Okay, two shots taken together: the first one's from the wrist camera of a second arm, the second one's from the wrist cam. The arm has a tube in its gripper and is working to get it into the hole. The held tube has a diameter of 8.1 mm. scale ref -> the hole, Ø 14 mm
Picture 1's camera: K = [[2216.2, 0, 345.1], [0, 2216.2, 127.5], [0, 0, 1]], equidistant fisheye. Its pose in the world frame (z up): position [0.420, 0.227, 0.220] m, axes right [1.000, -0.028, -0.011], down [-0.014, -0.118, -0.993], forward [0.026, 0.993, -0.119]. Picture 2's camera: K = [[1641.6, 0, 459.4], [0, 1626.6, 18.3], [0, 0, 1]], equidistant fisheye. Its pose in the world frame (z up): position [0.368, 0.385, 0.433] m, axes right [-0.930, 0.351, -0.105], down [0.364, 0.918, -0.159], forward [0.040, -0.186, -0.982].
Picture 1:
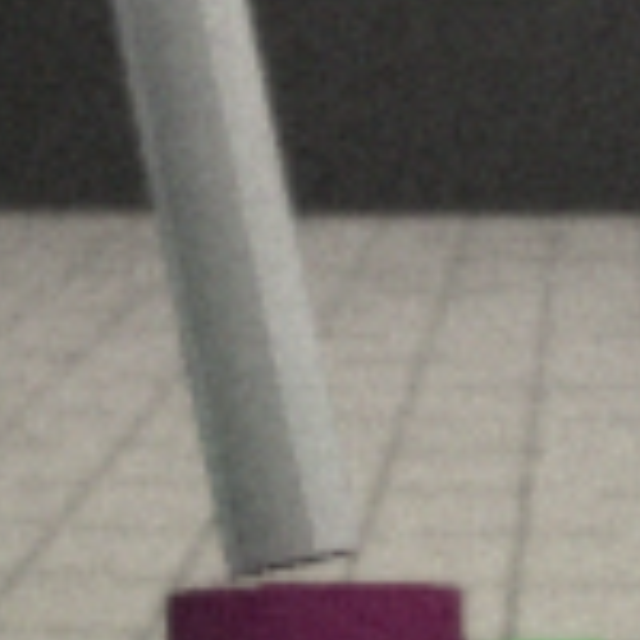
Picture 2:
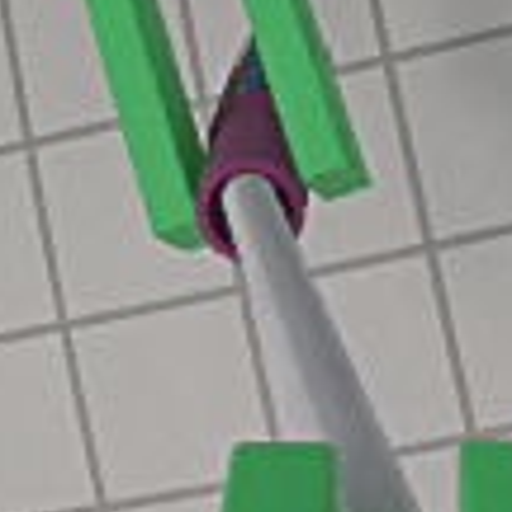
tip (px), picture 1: (295, 563)
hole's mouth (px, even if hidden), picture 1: (315, 594)
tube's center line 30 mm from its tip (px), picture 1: (195, 83)
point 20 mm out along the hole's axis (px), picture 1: (309, 270)
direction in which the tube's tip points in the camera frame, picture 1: [0.21, 0.95, -0.25]
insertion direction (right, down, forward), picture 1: [0.02, 0.96, -0.28]
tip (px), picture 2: (248, 198)
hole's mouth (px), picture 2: (249, 212)
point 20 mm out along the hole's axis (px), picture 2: (239, 256)
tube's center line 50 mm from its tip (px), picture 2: (281, 285)
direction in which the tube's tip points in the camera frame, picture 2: [-0.21, -0.12, 0.97]
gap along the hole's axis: 2 mm
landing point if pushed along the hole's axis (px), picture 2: (249, 195)
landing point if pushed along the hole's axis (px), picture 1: (296, 591)
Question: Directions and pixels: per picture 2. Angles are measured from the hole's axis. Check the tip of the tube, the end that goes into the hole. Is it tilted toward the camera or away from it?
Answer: Away from it
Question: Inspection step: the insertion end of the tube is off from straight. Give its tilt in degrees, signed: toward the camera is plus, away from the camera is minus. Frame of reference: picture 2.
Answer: -8°
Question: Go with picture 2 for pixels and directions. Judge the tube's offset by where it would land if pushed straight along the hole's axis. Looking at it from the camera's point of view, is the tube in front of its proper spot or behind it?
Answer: front
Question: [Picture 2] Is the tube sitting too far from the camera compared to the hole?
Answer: No
